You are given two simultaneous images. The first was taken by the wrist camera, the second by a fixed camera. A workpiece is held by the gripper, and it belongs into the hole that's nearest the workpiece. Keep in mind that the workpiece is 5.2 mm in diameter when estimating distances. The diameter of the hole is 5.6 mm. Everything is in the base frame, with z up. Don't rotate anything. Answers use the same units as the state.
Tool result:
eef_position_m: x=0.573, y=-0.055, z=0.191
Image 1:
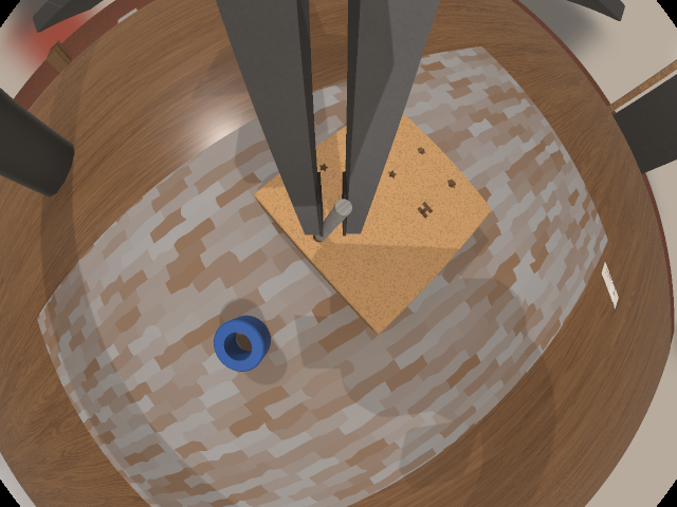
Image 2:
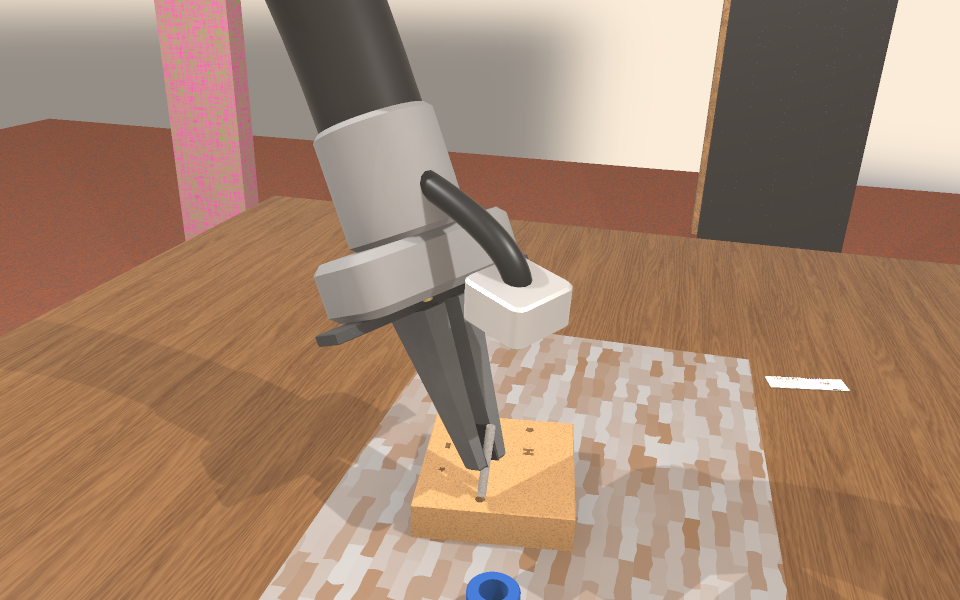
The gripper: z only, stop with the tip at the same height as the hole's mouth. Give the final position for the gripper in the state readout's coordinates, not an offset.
x=0.573, y=-0.055, z=0.188
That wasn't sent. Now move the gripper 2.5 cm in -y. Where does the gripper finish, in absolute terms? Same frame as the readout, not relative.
x=0.573, y=-0.080, z=0.191
